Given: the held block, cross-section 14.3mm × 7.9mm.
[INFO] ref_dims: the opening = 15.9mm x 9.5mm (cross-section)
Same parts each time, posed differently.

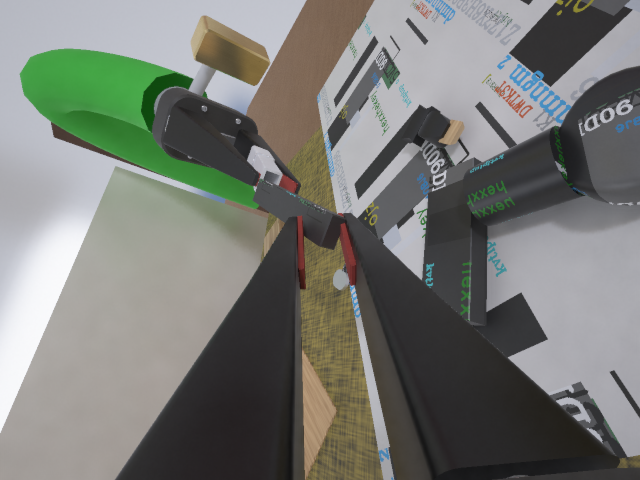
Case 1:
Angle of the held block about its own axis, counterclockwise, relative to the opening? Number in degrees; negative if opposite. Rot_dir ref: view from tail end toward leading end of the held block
-1

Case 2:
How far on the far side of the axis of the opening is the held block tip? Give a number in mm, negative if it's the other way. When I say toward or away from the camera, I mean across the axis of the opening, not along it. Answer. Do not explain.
-4.0

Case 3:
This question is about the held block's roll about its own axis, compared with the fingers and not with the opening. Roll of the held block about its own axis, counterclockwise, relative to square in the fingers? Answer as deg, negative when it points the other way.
-27

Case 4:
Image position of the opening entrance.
(269, 183)

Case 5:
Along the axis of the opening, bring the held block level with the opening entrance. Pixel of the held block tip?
(257, 182)

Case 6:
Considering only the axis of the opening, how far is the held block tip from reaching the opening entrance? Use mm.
20.2 mm

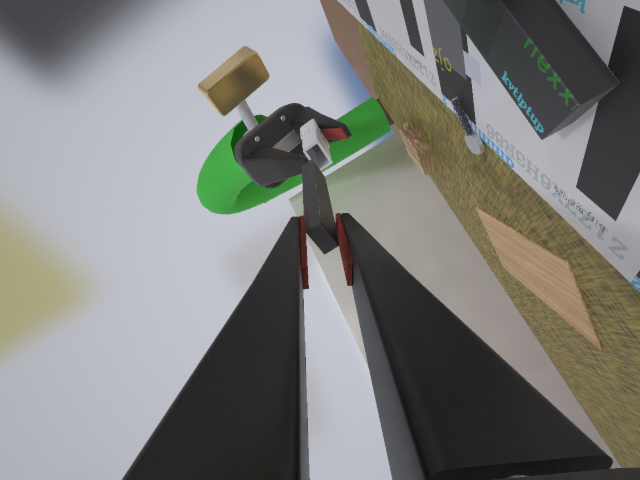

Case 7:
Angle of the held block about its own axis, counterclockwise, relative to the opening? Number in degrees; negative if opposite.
1

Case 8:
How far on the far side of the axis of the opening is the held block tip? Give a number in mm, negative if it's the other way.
0.4

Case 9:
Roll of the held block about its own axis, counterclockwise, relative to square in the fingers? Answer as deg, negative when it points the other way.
32

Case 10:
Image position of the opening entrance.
(317, 156)

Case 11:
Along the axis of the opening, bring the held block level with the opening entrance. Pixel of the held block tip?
(311, 158)

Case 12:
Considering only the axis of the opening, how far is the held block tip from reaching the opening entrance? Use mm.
28.5 mm

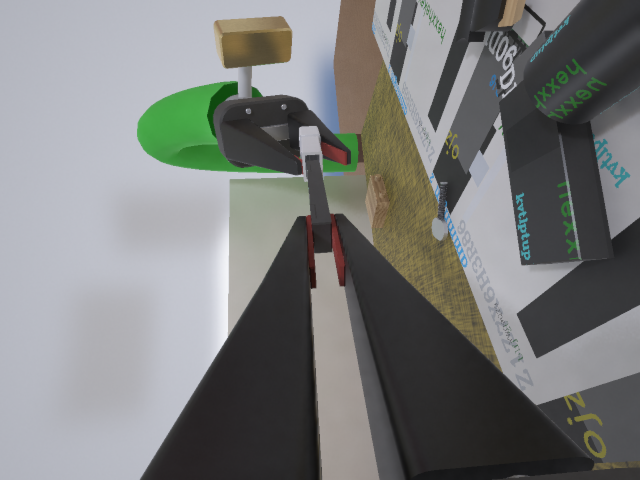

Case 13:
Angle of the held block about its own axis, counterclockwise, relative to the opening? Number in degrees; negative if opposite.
0

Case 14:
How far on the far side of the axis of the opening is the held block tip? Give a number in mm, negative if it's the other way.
0.0

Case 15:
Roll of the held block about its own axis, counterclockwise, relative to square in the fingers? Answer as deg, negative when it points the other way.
0

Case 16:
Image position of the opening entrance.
(312, 167)

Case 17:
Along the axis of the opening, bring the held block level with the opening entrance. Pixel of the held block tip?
(312, 167)

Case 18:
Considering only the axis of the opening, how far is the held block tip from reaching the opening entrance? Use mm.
8.6 mm

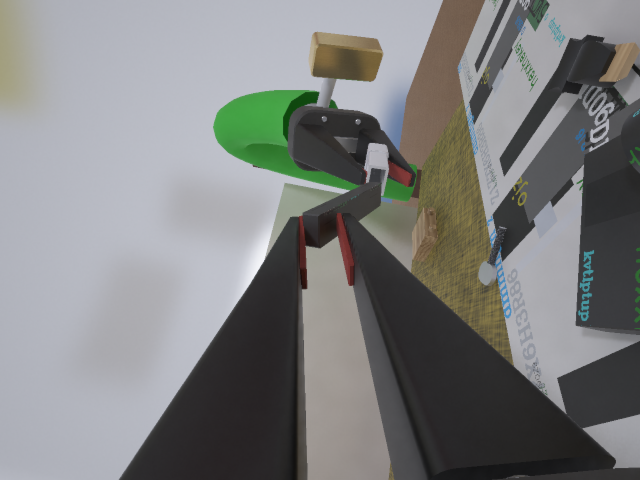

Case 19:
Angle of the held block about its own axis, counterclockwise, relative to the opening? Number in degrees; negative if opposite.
9

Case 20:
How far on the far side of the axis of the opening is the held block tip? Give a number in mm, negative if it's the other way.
3.7

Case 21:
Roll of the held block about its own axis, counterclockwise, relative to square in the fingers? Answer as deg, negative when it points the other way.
-3

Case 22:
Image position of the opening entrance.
(376, 180)

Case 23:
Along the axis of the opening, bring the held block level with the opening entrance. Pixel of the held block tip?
(375, 186)

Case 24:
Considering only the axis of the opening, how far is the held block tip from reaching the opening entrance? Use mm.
15.9 mm

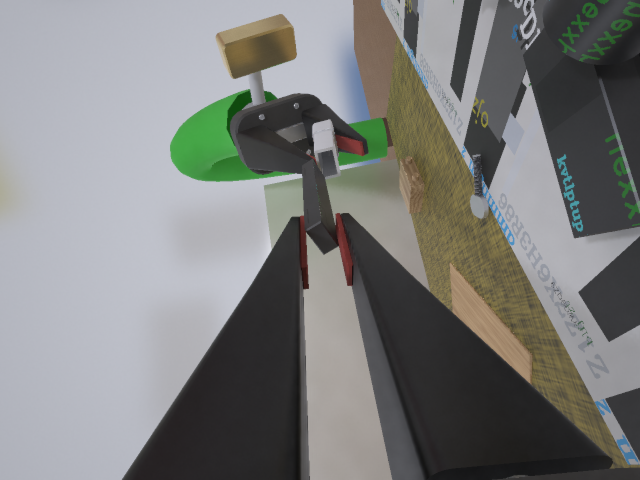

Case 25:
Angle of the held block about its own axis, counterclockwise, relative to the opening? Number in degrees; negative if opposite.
19

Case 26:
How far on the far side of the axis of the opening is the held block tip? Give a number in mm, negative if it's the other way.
4.3

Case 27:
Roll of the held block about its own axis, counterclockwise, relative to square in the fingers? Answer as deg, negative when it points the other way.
30

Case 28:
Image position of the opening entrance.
(327, 163)

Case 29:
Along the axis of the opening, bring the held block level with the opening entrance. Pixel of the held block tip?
(313, 171)

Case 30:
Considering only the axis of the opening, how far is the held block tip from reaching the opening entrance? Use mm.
0.4 mm

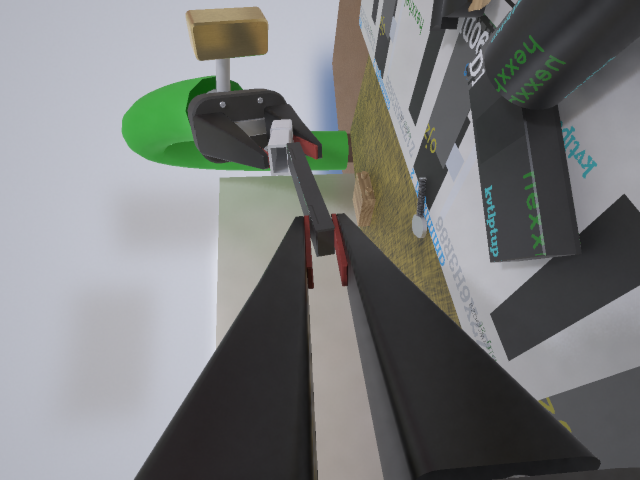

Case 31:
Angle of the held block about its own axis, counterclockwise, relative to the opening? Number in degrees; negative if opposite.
0

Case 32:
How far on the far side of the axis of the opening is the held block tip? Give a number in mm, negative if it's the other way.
-6.7

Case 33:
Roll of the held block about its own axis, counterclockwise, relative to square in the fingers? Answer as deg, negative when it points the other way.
-1

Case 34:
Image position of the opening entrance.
(279, 160)

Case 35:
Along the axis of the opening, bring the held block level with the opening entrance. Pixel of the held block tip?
(293, 151)

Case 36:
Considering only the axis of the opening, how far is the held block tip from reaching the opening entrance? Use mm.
4.6 mm

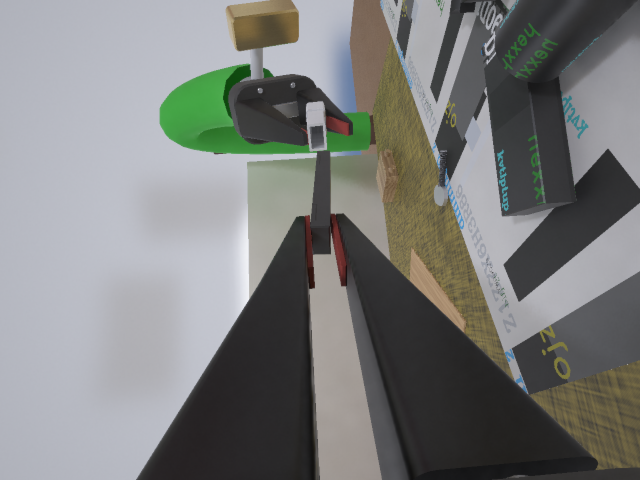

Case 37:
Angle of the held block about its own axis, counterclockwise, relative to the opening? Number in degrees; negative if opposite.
-3

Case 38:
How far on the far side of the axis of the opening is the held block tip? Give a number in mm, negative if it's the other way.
3.8

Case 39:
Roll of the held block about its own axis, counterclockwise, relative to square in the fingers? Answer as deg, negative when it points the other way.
0

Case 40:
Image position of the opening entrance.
(317, 137)

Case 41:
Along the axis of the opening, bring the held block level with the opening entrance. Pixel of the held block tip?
(322, 142)

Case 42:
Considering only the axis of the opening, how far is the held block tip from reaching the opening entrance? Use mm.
Hard to tell from this far: roughly 22 to 49 mm. A closer look would settle it.

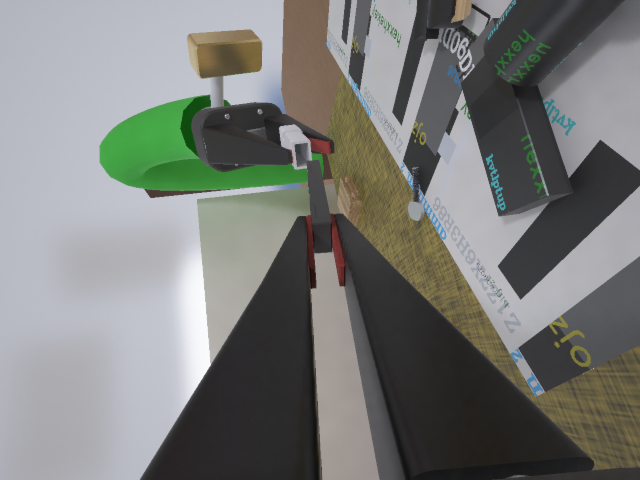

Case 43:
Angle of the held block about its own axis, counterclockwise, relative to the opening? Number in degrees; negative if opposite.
-2

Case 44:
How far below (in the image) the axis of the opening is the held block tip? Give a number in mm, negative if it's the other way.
4.0

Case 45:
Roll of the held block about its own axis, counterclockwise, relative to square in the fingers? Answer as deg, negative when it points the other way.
0

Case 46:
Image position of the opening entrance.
(302, 155)

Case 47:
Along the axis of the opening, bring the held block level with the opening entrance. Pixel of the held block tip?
(305, 160)

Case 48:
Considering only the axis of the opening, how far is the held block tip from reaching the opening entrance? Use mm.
Hard to tell when looking along the axis: roughly 12 to 37 mm. A look from the side would help.
